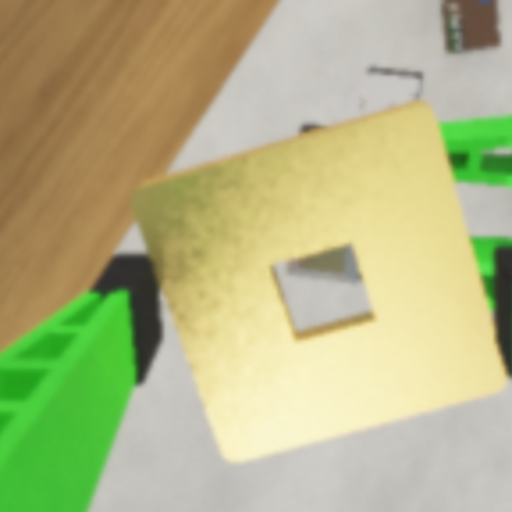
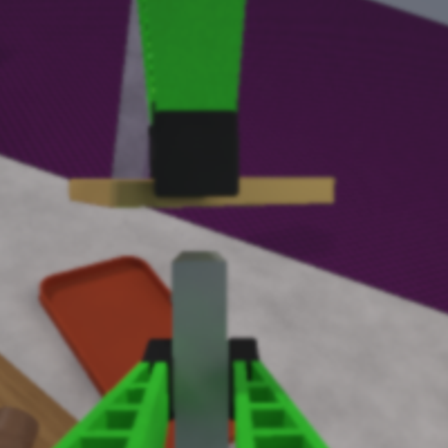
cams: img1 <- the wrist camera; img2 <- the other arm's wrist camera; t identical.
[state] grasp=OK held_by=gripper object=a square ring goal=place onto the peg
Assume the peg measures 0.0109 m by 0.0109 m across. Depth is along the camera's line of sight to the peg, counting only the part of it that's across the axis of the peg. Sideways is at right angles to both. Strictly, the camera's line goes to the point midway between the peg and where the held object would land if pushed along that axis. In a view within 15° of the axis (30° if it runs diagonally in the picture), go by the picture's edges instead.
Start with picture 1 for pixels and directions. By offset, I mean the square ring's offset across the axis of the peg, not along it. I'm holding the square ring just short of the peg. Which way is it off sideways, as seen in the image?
Right.
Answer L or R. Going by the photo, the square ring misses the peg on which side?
R
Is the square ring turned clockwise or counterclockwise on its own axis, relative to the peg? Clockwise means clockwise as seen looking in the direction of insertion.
Counterclockwise
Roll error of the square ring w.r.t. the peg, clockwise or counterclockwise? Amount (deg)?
Counterclockwise, 22°
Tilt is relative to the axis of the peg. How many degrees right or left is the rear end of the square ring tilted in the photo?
6° right.
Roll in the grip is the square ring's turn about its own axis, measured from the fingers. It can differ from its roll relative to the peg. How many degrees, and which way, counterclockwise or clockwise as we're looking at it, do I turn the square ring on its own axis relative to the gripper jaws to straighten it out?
15 degrees clockwise
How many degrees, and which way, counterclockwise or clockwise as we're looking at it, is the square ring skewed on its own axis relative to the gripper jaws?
15 degrees counterclockwise
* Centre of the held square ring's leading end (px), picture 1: [323, 282]
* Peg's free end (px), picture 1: [322, 249]
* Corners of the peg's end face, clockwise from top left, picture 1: [301, 224], [348, 229], [343, 274], [297, 268]
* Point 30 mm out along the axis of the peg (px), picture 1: [288, 324]
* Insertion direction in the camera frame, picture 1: [0.12, -0.31, 0.94]
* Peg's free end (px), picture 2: [199, 251]
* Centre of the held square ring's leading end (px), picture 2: [191, 201]
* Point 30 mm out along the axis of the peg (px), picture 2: [197, 98]
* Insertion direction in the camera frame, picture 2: [0.01, 0.99, 0.12]
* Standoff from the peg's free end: 9.8 mm
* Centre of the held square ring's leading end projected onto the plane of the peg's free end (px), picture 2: [192, 251]
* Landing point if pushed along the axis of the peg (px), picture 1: [333, 260]
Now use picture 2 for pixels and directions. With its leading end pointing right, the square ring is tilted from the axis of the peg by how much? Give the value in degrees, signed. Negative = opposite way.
0
